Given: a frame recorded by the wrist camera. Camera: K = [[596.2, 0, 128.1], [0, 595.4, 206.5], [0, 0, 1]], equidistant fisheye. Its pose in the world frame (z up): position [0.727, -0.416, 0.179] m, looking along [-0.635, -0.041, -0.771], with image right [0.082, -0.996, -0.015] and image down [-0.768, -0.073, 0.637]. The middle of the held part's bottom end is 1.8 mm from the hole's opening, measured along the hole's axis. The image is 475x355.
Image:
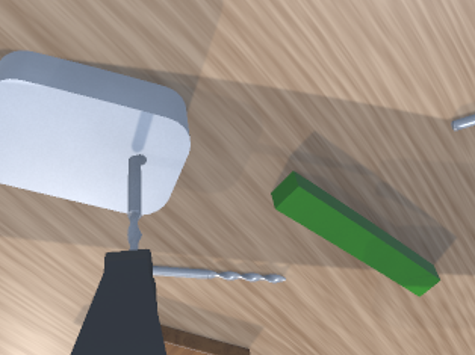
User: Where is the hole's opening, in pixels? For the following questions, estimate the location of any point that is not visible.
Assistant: (139, 160)

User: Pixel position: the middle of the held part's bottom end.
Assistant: (134, 160)

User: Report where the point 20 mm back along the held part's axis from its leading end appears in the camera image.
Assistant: (134, 198)

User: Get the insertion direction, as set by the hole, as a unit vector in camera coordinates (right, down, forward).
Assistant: [0.01, -0.64, 0.77]

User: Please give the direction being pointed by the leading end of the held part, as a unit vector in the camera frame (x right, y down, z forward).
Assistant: [0.01, -0.63, 0.78]

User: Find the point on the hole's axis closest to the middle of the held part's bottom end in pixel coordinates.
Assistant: (139, 163)

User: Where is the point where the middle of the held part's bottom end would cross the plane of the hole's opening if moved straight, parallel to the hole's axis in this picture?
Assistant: (134, 157)

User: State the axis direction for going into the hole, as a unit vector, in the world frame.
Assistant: [0.00, 0.00, -1.00]

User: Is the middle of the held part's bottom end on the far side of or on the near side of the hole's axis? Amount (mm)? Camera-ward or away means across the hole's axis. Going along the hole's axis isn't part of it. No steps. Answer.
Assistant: 1.2 mm to the near side

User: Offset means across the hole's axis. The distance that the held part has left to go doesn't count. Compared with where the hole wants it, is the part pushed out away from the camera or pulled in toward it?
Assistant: Pulled in

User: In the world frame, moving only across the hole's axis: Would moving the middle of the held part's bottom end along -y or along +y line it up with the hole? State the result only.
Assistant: -y

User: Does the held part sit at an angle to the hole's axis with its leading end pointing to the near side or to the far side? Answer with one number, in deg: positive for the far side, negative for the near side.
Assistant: 1

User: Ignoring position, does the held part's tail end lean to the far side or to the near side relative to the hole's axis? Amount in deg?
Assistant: 1° to the near side

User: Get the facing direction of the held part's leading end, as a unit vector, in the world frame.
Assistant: [-0.01, 0.01, -1.00]

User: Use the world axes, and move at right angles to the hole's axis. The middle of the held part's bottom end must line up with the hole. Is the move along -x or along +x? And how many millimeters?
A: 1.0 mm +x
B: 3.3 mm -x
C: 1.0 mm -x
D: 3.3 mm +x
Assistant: C

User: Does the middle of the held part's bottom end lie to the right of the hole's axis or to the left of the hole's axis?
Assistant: Left

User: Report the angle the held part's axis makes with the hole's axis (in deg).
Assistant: 1
